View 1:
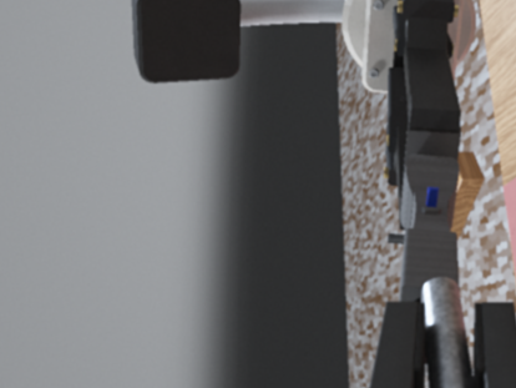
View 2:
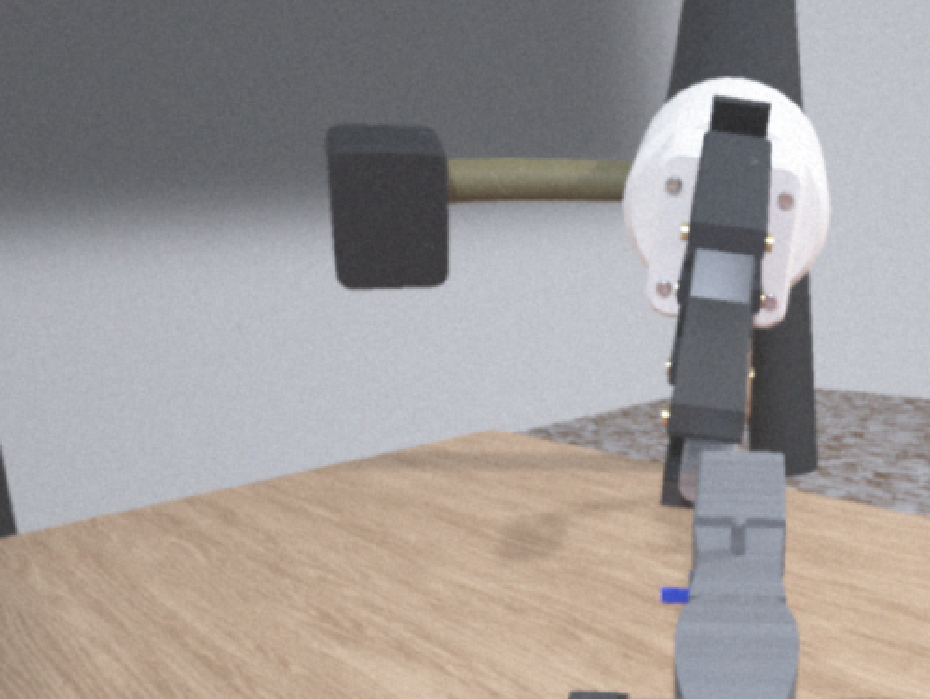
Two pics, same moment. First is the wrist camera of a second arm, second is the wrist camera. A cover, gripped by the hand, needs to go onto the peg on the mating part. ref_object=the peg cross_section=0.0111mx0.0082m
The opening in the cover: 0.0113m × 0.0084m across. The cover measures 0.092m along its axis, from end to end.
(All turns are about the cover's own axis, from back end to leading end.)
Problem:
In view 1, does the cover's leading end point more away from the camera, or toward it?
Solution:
toward
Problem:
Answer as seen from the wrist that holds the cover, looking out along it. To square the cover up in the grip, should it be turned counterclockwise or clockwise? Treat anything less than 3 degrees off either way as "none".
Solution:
none
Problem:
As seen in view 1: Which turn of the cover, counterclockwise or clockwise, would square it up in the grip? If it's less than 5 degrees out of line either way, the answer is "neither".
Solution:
neither
